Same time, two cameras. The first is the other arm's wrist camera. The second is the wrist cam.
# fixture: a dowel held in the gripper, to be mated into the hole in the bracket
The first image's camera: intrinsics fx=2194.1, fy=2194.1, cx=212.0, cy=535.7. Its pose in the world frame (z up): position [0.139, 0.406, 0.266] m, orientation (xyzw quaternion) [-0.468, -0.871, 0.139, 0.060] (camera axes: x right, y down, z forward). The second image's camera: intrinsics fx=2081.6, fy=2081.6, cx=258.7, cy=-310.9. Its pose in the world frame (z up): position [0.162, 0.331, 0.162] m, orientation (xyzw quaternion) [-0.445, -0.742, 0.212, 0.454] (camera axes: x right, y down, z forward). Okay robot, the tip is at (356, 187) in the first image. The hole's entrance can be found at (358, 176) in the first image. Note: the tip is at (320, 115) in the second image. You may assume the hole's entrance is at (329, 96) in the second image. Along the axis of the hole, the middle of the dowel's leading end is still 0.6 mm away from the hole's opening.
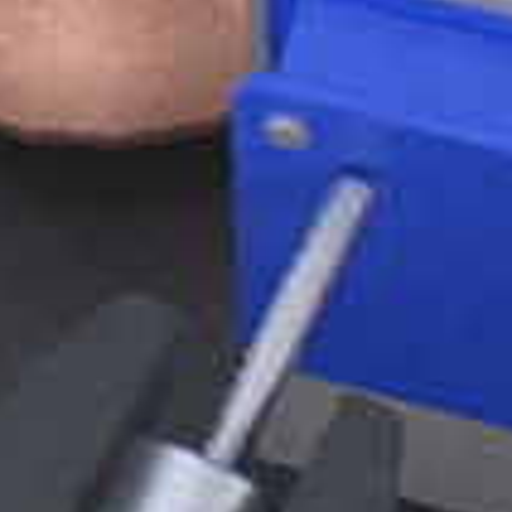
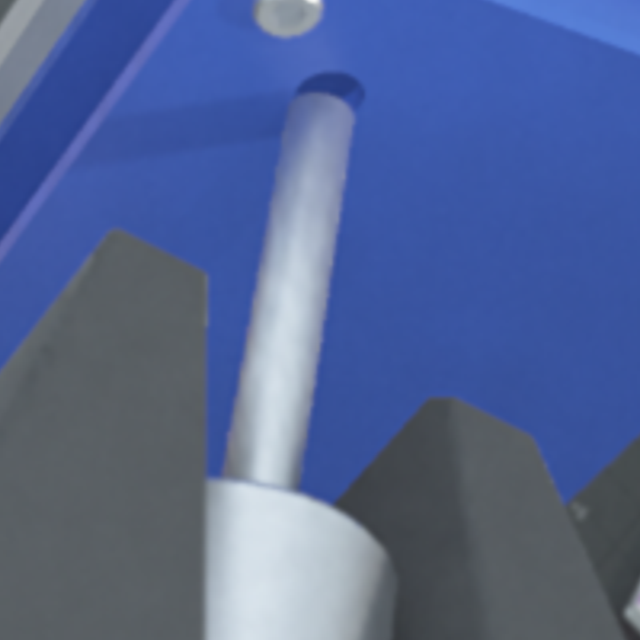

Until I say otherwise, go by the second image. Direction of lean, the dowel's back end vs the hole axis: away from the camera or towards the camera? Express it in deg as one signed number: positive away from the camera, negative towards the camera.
1
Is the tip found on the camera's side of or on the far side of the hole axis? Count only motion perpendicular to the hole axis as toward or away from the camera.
far side
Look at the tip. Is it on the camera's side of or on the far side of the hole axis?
far side
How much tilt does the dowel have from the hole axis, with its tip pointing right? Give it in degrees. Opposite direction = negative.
13
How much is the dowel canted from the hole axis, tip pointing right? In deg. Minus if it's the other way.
13
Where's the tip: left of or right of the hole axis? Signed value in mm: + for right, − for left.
-0.7
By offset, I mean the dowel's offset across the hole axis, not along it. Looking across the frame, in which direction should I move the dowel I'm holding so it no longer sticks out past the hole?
To the right.
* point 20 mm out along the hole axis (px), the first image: (299, 365)
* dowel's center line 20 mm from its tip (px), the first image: (263, 372)
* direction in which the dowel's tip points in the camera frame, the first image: [0.44, -0.89, 0.12]
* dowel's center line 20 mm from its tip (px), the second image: (276, 383)
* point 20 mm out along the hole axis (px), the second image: (361, 357)
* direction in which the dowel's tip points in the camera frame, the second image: [0.15, -0.62, 0.77]
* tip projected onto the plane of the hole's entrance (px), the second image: (319, 108)
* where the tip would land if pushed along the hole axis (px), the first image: (357, 181)
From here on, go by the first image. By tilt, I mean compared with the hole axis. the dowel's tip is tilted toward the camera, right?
yes
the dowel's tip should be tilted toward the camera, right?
no
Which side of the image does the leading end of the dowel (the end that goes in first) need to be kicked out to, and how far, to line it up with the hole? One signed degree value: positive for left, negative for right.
9°
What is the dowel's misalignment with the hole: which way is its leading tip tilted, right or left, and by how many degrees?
Right, 9 degrees
